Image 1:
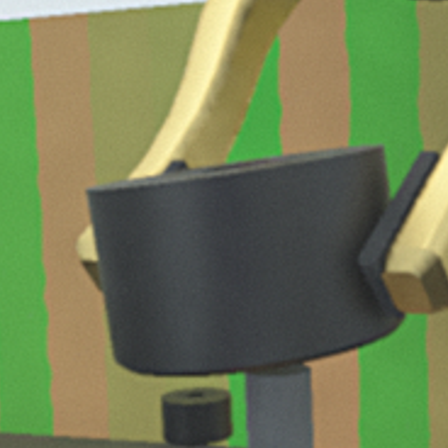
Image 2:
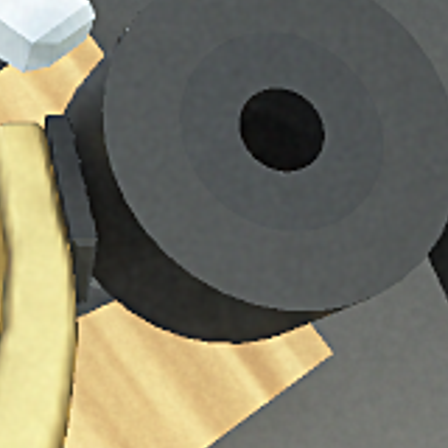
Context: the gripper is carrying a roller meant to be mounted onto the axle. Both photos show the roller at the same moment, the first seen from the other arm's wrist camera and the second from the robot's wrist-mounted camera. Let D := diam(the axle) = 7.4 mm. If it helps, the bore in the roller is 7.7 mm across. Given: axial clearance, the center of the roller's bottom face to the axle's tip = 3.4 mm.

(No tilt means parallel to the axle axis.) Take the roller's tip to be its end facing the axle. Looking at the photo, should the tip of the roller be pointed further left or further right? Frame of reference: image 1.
It should be pointed further left.
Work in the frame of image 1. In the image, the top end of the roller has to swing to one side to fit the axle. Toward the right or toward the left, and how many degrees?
Toward the right, 6.0°
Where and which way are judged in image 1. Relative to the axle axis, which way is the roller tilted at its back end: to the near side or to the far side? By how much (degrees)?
Near side, 1.2°
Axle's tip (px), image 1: (277, 369)
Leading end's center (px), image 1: (261, 340)
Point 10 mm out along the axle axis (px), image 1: (273, 278)
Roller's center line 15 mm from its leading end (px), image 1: (240, 204)
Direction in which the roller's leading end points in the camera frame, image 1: [0.15, 0.98, 0.10]
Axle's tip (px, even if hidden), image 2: (191, 203)
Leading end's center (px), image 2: (209, 183)
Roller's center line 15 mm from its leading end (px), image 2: (264, 142)
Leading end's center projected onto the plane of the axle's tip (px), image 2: (199, 189)
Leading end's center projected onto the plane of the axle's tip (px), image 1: (262, 371)
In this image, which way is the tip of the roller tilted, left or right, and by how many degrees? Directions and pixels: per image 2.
Left, 4.2 degrees
